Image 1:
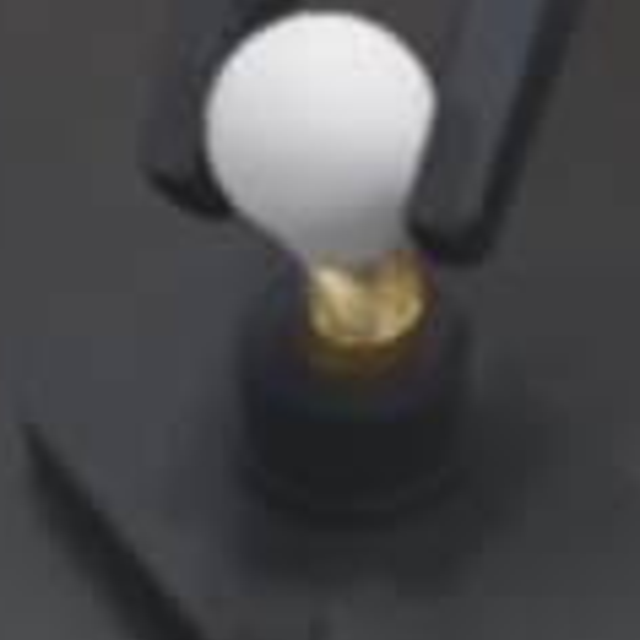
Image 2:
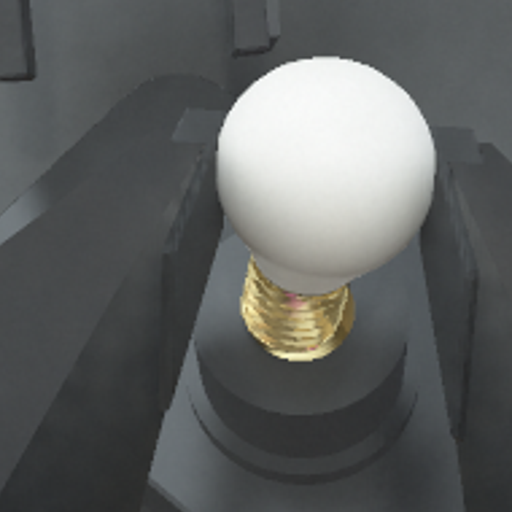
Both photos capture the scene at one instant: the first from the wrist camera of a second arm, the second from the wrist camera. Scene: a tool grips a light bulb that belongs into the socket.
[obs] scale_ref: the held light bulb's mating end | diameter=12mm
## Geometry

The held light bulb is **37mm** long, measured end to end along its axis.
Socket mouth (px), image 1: (353, 334)
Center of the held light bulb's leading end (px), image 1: (367, 309)
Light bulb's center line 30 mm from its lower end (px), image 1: (314, 97)
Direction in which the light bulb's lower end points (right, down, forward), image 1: [0.18, 0.59, 0.79]
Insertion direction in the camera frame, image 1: [-0.01, 0.66, 0.75]
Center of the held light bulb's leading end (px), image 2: (289, 312)
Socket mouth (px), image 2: (299, 308)
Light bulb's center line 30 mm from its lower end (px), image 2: (331, 141)
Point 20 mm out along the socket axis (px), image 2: (295, 220)
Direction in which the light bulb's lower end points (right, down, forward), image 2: [-0.10, 0.75, 0.66]
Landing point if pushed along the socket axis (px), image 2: (290, 322)
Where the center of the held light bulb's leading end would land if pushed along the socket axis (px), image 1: (367, 325)
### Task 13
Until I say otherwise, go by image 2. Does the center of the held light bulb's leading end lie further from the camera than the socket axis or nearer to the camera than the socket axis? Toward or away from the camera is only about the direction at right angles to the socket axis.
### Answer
Nearer
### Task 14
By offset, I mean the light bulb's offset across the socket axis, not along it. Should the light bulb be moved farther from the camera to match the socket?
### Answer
Yes
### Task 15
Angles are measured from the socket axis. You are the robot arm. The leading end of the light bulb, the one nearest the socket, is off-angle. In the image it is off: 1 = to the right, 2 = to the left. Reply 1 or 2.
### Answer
2
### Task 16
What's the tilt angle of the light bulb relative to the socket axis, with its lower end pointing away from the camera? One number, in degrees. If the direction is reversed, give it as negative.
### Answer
-7
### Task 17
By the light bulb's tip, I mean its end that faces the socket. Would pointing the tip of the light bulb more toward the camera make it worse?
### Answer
Yes
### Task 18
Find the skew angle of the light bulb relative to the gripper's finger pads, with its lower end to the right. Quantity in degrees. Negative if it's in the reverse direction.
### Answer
-7
